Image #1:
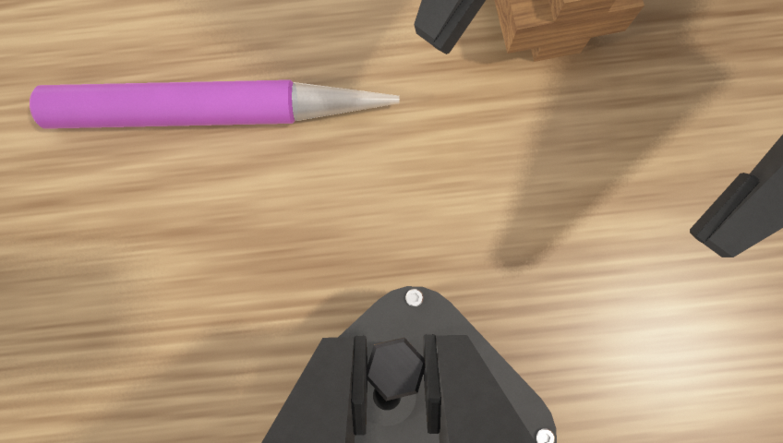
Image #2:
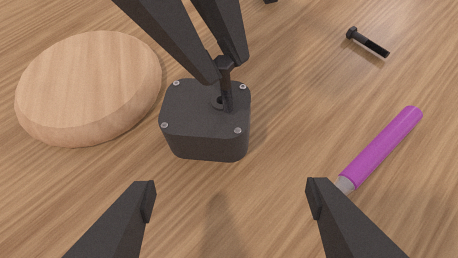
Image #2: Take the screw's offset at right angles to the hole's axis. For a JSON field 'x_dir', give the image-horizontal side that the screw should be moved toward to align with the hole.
left

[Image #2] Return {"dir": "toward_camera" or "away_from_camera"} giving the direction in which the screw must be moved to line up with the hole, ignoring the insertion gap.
{"dir": "away_from_camera"}

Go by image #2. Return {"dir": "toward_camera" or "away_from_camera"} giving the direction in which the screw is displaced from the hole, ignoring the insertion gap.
{"dir": "toward_camera"}
